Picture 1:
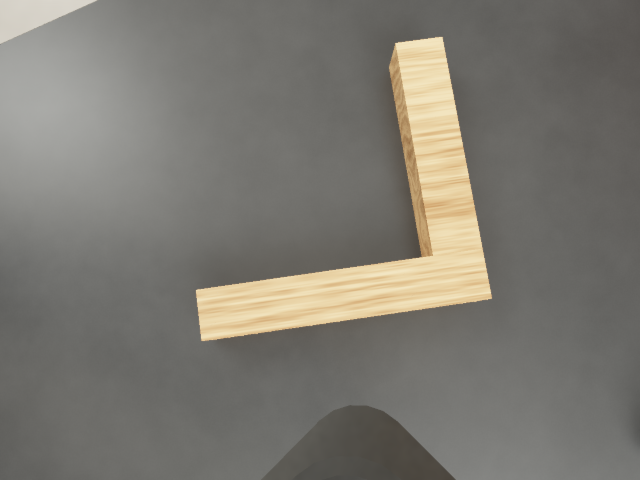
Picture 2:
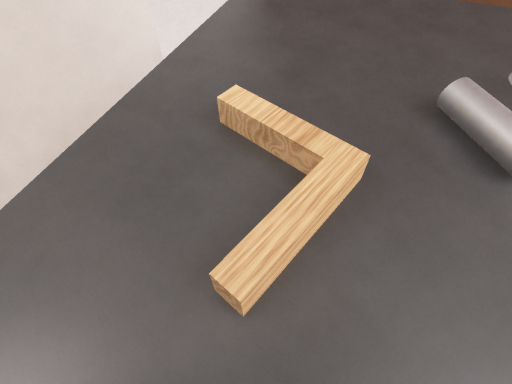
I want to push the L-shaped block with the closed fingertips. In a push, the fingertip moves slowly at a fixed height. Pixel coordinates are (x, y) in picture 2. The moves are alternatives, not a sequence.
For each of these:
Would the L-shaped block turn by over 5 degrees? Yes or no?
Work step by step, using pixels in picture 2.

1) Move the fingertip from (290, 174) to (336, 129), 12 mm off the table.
Center of mass: (286, 174)
Looking along the push, its line passes 1 mm right of the center of mass.
That leaves almost no lever to turn it.
Answer: No

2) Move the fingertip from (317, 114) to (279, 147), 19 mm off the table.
Center of mass: (286, 174)
Looking along the push, its line passes 24 mm right of the center of mass.
Pushing on the right turns it counterclockwise.
Answer: Yes

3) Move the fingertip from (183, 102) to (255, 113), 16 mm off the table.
Center of mass: (286, 174)
Looking along the push, its line passes 78 mm left of the center of mass.
Pushing on the left turns it clockwise.
Answer: Yes
